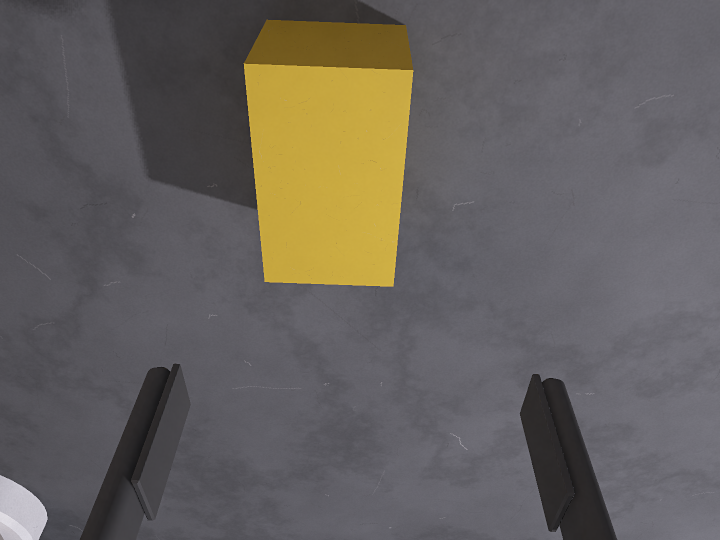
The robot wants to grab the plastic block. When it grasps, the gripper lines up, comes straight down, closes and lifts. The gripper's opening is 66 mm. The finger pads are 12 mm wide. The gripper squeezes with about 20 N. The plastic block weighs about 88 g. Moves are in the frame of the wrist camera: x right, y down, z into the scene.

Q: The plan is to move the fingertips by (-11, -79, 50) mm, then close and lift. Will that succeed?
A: Yes.
